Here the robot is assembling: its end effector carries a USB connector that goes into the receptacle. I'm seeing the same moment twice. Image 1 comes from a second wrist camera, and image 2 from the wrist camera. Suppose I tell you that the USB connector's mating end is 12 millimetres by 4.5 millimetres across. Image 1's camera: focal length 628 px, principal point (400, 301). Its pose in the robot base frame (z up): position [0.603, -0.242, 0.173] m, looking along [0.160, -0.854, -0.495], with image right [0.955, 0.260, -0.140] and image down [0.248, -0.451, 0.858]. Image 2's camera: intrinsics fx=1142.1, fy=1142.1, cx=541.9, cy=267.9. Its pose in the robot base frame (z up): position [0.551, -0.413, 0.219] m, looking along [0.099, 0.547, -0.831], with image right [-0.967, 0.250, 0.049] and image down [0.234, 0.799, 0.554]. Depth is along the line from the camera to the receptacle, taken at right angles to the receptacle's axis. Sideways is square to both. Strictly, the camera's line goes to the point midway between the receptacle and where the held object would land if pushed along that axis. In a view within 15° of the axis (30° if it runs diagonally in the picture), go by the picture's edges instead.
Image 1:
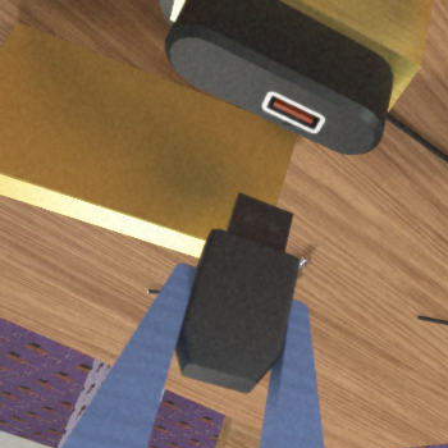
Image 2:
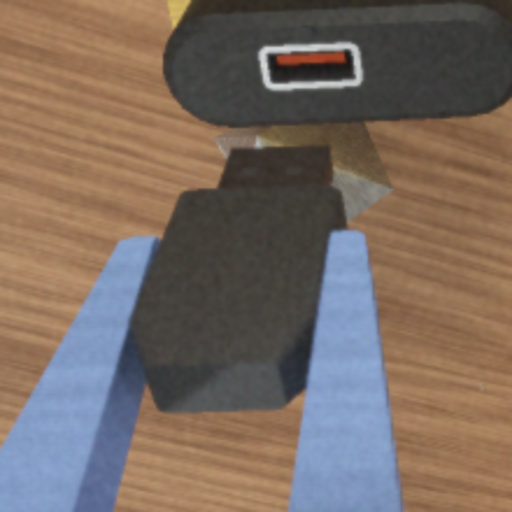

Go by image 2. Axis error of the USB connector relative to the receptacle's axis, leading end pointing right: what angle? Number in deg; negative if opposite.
0
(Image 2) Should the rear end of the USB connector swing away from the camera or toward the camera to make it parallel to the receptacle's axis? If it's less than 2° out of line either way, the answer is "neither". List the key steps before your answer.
Leading end at (283, 161)
30 mm back along its center line: (236, 320)
If it were straight, that would be at (241, 303)
The difference has a component of 18.9 px away from the camera
At about 7.9 px/mm, that's 18.9 / 7.9 = 2.4 mm
Its rear end leans asin(2.4 / 30) = 5° that way, so its leading end points toward the camera
Answer: Toward
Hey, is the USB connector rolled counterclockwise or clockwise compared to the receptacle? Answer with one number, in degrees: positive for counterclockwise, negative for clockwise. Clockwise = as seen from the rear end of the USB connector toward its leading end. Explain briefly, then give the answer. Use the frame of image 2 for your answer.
Across its leading end, its midline runs from (234, 162) to (332, 159)
Matched to the receptacle, that would run from (234, 162) to (332, 159)
So it's rolled about 0°
Answer: 0
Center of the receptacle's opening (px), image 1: (293, 113)
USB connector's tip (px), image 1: (263, 208)
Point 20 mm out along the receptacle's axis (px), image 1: (273, 178)
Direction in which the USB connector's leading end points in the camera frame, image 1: [0.08, -0.84, 0.54]
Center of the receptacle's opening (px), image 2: (311, 66)
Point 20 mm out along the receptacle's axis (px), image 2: (292, 129)
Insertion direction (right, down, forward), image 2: [-0.05, -0.55, 0.83]
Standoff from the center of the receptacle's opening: 28.4 mm
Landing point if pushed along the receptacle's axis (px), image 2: (310, 66)
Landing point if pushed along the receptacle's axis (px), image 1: (294, 112)
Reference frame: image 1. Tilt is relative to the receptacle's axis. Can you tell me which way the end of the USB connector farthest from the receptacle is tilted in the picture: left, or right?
Right
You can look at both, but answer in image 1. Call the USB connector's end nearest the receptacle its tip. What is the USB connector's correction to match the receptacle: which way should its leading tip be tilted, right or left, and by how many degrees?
Right, 2 degrees
